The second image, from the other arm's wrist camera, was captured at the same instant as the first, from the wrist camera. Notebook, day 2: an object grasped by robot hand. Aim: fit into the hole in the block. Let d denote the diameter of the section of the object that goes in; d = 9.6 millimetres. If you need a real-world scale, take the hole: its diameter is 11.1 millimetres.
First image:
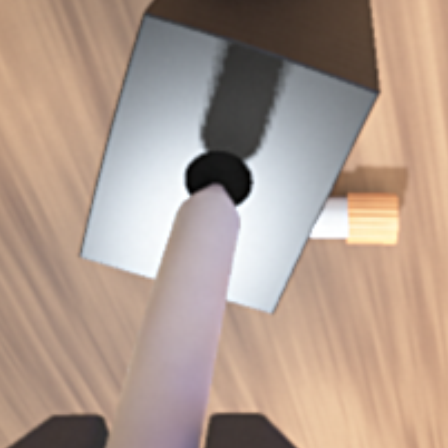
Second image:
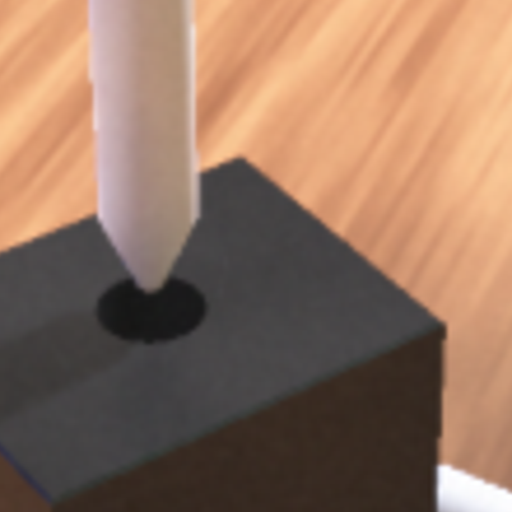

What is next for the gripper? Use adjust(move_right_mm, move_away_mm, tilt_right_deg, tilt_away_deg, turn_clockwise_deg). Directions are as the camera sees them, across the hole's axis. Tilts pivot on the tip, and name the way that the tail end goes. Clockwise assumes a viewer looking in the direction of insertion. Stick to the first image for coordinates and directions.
adjust(0.0, 0.0, 0, 0, 0)
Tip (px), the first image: (215, 191)
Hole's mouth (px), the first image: (218, 181)
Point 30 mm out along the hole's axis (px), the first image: (188, 299)
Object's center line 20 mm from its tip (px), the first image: (195, 267)
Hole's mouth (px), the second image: (151, 308)
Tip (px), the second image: (150, 283)
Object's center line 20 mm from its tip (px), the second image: (144, 117)
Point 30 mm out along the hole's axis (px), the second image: (141, 56)
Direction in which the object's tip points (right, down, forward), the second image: [-0.05, 0.79, 0.61]
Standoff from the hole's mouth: 3 mm
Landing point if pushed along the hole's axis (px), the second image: (151, 308)
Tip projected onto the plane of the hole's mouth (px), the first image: (218, 181)
